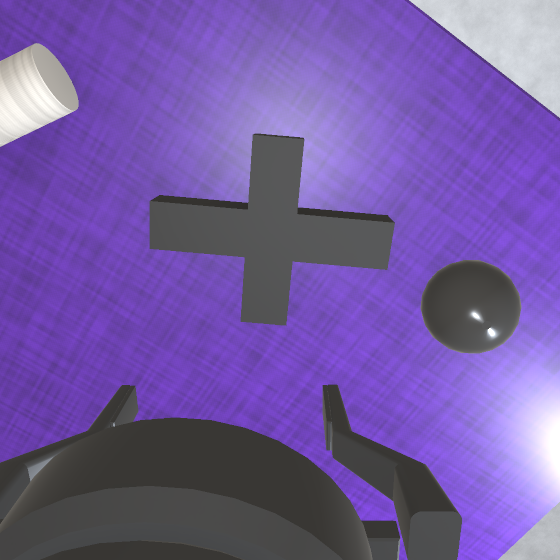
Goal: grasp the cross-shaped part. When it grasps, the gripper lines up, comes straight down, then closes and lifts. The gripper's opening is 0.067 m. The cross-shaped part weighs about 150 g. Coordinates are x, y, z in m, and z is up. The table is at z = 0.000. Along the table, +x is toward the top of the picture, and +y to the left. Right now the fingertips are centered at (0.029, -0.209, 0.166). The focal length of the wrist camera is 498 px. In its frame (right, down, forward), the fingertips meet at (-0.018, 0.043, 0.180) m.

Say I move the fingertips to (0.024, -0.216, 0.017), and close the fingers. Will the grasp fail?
No

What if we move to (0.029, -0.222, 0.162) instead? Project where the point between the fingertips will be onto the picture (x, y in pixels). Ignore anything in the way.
(266, 392)

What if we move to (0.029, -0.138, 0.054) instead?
(129, 292)
